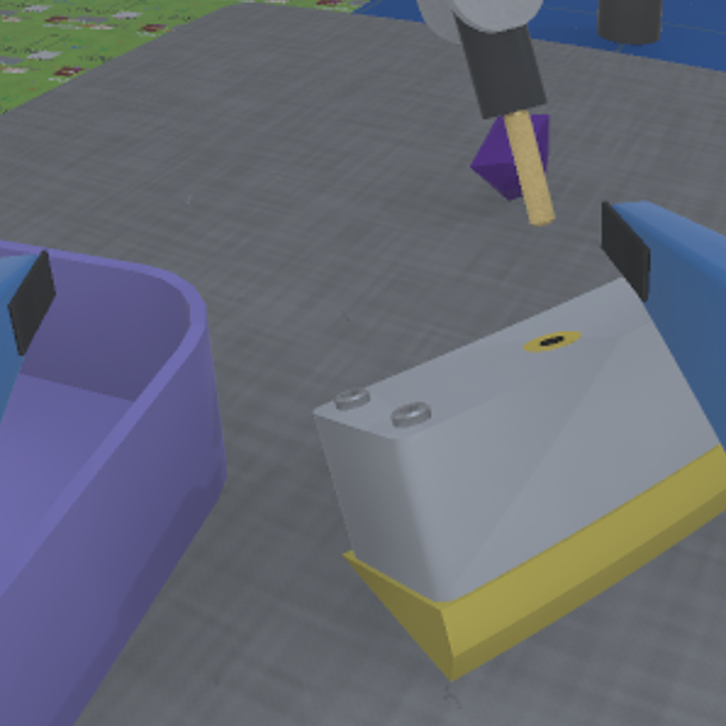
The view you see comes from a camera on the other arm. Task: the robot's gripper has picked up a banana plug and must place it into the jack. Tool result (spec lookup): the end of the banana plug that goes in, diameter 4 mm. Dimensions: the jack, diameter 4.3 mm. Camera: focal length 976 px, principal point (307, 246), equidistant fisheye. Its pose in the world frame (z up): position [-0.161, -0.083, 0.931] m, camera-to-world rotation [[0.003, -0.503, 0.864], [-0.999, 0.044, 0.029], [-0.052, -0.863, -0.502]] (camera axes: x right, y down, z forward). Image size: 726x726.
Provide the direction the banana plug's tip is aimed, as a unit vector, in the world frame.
[-0.38, -0.22, -0.90]
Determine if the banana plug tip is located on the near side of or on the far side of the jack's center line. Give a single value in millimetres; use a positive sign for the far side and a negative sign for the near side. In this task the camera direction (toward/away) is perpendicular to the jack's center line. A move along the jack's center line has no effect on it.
2.6
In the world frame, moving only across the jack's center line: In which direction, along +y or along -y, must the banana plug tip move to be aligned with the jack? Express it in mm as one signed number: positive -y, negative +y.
-3.2
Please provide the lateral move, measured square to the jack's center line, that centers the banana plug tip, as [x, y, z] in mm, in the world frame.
[-2.2, 3.2, 0.1]
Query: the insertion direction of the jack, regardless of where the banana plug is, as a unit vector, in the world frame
[-0.38, -0.22, -0.90]
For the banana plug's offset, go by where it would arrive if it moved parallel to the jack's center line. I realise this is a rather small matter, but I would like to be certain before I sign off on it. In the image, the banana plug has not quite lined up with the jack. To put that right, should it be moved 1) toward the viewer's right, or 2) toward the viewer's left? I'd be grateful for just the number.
2
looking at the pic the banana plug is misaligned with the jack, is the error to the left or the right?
to the right
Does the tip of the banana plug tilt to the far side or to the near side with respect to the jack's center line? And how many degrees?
0°
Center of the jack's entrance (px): (552, 341)
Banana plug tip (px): (543, 224)
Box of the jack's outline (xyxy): [538, 336, 565, 346]
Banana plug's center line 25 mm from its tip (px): (503, 66)
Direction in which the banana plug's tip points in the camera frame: [0.27, 0.96, 0.11]
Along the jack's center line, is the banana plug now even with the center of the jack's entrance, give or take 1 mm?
No
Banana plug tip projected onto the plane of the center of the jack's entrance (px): (569, 332)
